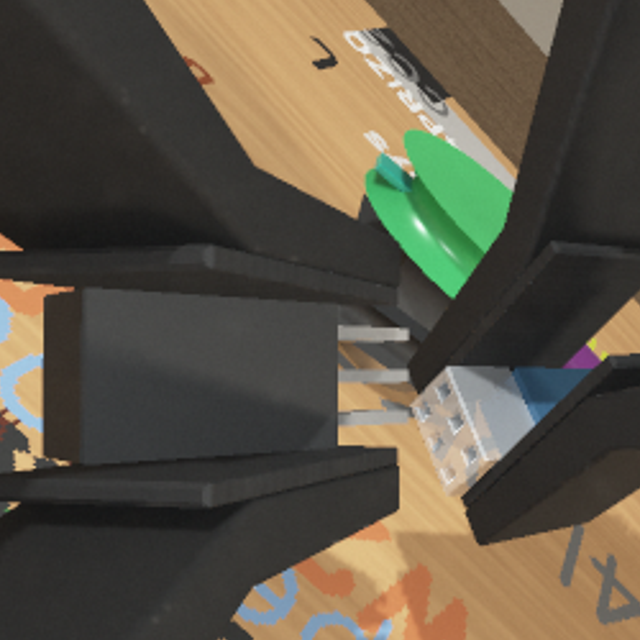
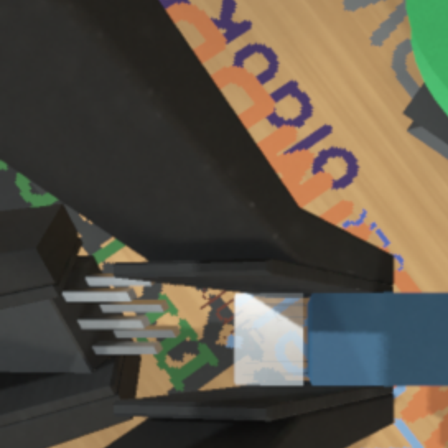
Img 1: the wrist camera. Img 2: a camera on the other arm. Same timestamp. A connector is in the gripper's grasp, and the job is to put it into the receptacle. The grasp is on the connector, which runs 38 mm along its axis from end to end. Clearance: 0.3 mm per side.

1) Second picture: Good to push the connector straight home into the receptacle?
Not yet. Turn the connector 33.4° counterclockwise, as seen from its back end. Shift the connector 4 mm toward the bottom of the picture and 7 mm to the far side. Then guide it straight in.
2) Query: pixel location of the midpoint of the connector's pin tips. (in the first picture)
(392, 375)
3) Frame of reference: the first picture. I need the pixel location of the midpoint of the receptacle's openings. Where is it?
(445, 431)
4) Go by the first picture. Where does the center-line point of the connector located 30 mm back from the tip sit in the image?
(146, 376)
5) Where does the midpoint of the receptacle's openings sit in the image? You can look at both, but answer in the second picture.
(250, 339)
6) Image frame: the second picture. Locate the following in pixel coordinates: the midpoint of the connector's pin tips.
(155, 313)
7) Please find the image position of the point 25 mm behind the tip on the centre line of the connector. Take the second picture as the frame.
(19, 313)
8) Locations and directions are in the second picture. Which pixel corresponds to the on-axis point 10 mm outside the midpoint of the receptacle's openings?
(196, 339)
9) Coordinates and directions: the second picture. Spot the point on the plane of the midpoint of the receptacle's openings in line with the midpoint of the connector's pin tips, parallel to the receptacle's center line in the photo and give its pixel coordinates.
(225, 313)
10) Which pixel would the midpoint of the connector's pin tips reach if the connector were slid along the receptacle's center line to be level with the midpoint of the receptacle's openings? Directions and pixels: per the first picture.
(464, 376)
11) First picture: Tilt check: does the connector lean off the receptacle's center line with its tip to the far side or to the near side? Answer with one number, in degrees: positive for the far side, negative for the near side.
-1.6
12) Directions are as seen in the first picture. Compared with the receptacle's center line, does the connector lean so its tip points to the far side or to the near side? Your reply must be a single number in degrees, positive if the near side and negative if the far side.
1.6
